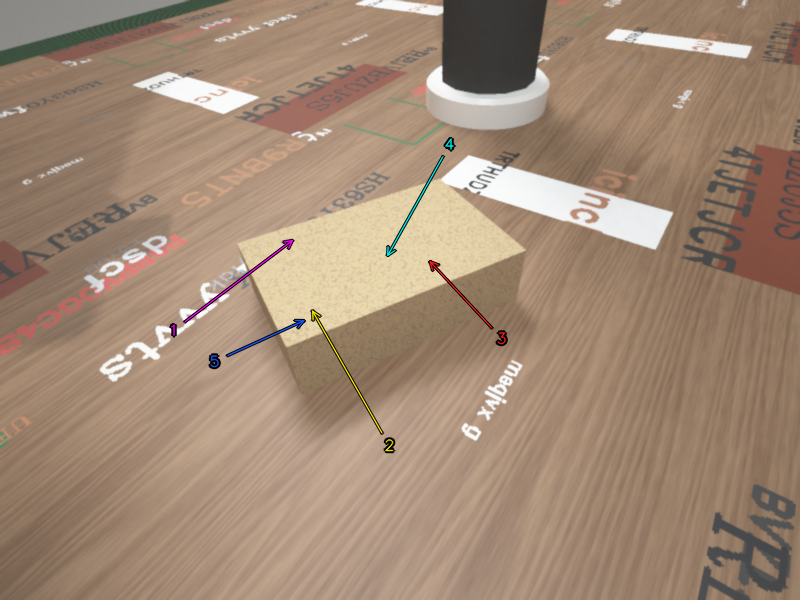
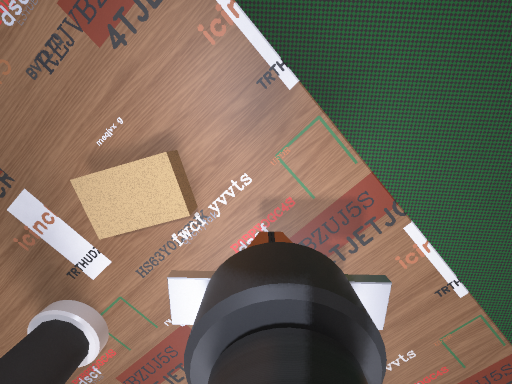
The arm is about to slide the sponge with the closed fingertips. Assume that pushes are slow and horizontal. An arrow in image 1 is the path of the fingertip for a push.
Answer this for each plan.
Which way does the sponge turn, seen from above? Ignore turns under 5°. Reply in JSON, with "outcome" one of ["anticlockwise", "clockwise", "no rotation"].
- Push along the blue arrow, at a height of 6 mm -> {"outcome": "no rotation"}
